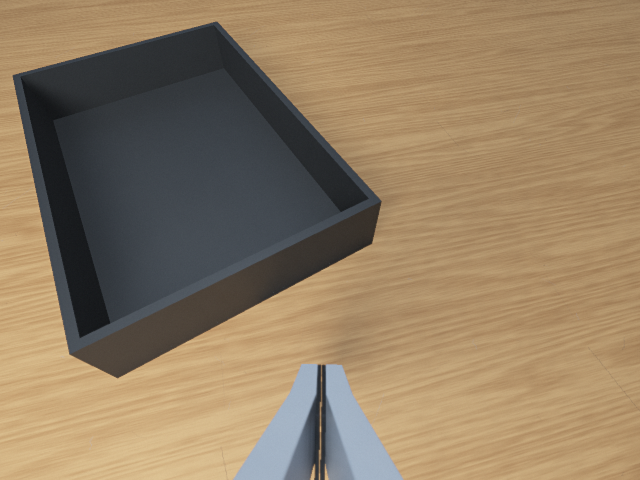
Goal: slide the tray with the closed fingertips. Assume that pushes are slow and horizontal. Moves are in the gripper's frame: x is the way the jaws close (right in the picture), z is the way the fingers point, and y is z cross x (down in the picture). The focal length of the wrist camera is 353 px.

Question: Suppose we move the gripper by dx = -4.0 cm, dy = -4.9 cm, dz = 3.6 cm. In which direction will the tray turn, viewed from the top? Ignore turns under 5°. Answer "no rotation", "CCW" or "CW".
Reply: no rotation
